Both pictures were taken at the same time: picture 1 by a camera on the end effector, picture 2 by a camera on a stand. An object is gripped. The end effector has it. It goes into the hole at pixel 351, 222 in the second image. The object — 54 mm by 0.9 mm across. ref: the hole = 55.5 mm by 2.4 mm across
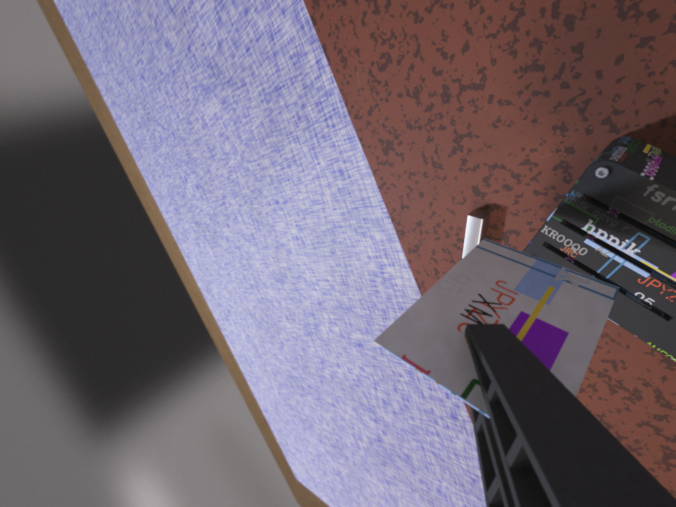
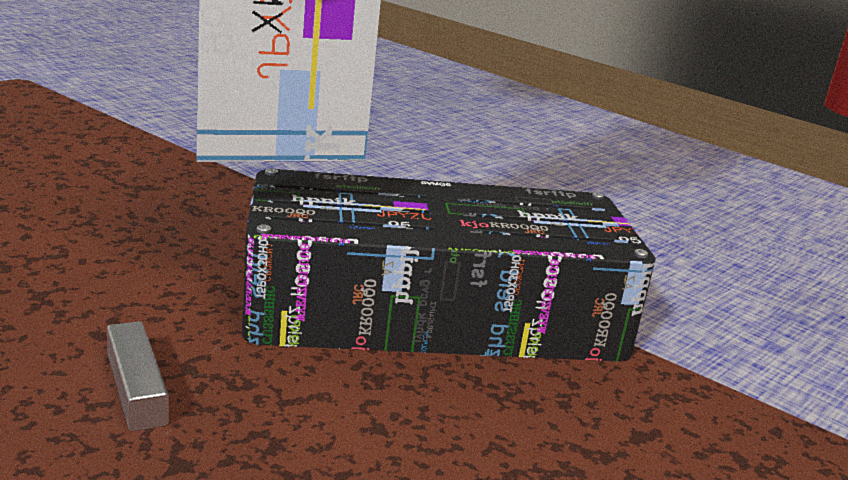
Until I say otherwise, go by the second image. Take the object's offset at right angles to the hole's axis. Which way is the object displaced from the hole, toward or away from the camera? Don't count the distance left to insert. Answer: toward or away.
away
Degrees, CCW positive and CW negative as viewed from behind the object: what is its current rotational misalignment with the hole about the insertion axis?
15°
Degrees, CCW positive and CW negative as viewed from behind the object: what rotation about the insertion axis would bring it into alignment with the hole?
-15°
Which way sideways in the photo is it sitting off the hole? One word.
left
